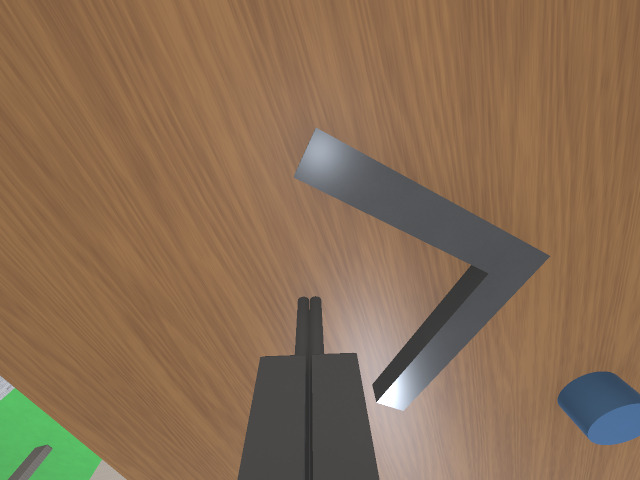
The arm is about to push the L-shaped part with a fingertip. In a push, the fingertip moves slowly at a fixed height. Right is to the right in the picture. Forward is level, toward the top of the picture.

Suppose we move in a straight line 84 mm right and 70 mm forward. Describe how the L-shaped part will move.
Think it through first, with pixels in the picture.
The push goes from [309, 303] to [524, 150].
In the picture, it goes mostly right.
The center of mass is at [431, 281].
The push's line passes above the center of mass.
Pushing right, above the center of mass, turns it clockwise.
Answer: It slides, and turns clockwise by about 35° (seen from above).
